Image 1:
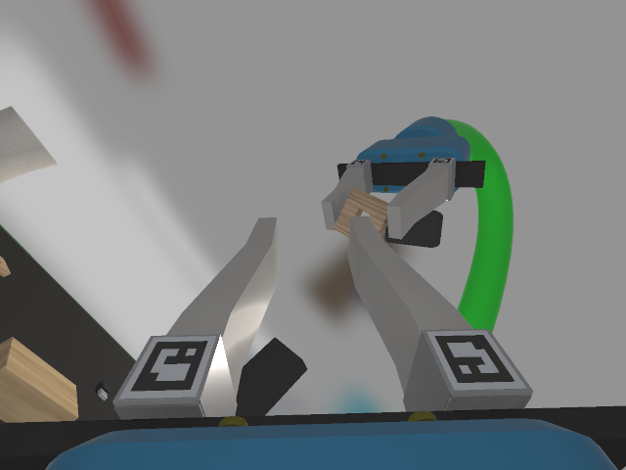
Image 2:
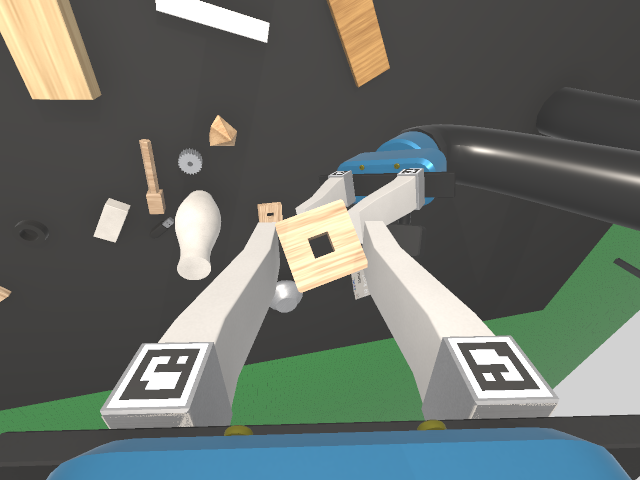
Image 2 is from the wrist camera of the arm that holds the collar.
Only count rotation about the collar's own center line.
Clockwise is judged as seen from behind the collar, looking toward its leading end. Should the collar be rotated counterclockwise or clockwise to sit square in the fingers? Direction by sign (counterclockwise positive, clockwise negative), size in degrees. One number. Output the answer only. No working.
-20

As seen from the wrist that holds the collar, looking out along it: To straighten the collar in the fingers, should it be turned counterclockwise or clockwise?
Clockwise

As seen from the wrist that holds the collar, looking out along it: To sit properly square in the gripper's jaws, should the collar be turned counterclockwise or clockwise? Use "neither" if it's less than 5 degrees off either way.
Clockwise

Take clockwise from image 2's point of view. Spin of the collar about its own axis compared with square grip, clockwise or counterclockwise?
Counterclockwise

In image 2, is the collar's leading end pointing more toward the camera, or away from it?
Away
